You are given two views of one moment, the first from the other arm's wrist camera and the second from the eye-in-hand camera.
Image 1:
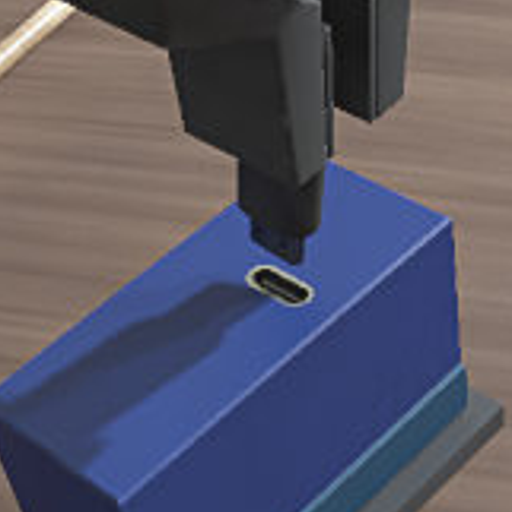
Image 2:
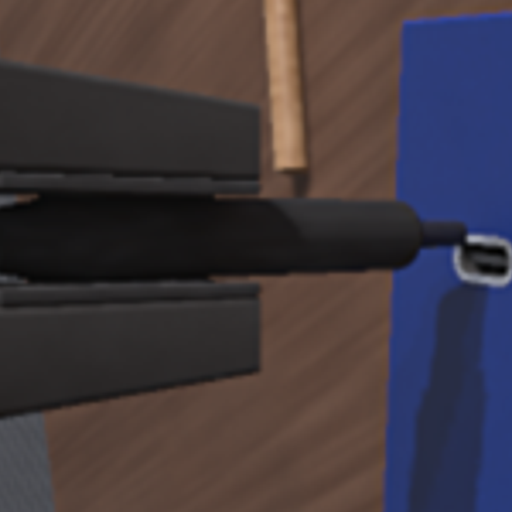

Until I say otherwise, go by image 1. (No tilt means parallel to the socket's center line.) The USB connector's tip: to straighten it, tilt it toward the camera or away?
Toward, by 10°.
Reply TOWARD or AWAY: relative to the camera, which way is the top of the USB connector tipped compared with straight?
TOWARD
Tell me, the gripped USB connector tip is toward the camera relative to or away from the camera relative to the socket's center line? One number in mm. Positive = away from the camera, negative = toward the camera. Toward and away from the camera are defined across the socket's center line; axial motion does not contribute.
3
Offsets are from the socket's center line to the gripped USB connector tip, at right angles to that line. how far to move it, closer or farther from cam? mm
closer, 3 mm
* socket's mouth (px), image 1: (279, 285)
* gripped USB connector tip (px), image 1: (276, 248)
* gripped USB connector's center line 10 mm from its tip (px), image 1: (279, 196)
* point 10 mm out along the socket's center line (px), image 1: (269, 227)
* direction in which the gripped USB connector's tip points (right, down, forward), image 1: [-0.10, 0.58, 0.81]
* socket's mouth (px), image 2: (484, 259)
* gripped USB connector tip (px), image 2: (438, 234)
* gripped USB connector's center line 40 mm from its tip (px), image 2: (6, 240)
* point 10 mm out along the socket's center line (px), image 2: (388, 260)
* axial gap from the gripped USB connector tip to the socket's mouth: 4 mm
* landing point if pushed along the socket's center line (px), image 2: (473, 234)
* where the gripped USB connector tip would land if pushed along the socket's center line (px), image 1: (280, 270)
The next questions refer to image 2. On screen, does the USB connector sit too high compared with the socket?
Yes
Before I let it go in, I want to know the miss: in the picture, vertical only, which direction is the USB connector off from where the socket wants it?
Up
